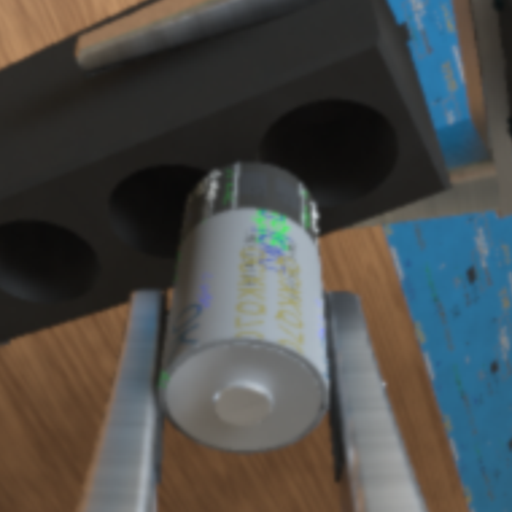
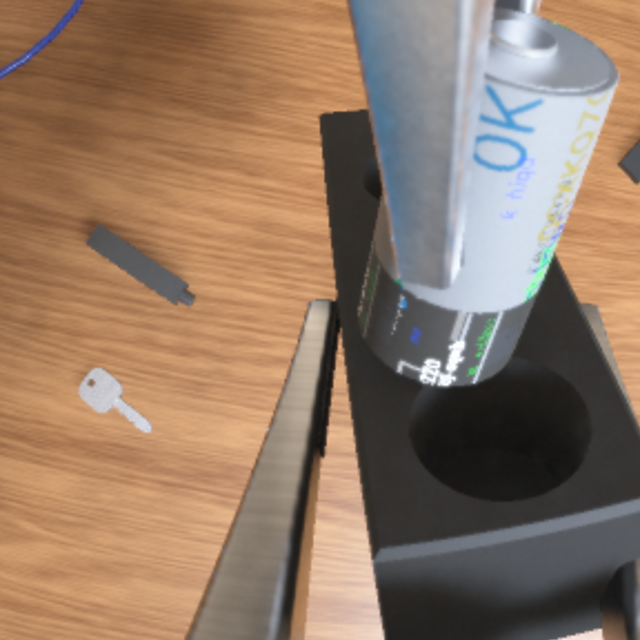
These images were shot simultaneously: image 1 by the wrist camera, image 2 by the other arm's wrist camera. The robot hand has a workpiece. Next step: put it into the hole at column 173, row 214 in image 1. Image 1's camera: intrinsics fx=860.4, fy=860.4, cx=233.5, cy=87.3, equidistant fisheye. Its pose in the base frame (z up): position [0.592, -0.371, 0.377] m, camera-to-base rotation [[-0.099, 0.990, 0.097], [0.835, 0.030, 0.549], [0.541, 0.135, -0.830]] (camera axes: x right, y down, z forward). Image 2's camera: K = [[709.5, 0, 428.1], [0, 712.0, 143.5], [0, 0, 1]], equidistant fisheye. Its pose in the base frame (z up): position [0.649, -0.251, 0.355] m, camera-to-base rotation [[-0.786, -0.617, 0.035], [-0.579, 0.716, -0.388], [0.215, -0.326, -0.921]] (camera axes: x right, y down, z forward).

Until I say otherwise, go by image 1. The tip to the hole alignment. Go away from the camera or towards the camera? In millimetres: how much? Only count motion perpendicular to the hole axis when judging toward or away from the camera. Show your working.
Image 1: tip at [250, 218], hole at [173, 214]
Image 2: tip at [437, 325], hole at [454, 275]
Let g be the gap along the axis, d the offset away from image 1's camera, and s the offset to the right in image 1
s ≈ 15.4 mm
In image 1 it looks -0.1 mm out along the axis: 0.71 g + 0.71 d - 0.04 s = -0.1
In image 2 it looks -2.5 mm across the axis (right is positive): -0.96 d - 0.27 s = -2.5
Solving: g = 2.5 mm, d = -1.7 mm
=> 1.7 mm away

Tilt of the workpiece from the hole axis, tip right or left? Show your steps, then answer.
Tip at [250, 218]
50 mm back along its center line: [242, 400]
If it were straight, that would be at [259, 437]
The difference has a component of 18.2 px left
At about 6.46 px/mm, that's 18.2 / 6.46 = 2.8 mm
Its rear end leans asin(2.8 / 50) = 3° that way, so its tip points right
=> Right

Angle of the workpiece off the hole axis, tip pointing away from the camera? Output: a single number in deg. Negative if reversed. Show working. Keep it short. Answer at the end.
If it were straight, the workpiece would be seen about 45° from end-on
It's seen about 34° from end-on
Its rear end leans 45 - 34 = 11° towards the camera, so its tip points away from the camera
=> 11
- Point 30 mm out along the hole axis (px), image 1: [167, 332]
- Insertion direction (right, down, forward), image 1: [-0.01, -0.59, 0.80]
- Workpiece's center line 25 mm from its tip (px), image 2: [474, 203]
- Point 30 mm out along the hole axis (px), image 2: [458, 131]
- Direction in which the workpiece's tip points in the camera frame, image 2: [-0.20, 0.84, 0.51]
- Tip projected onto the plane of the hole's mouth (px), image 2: [437, 335]
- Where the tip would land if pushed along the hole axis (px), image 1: [250, 209]

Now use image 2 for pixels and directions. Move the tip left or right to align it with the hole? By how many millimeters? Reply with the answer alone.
2.7 mm right

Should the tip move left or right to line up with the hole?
Right

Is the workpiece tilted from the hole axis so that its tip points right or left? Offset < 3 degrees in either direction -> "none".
Left

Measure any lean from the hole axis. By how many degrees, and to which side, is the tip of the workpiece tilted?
12° to the left
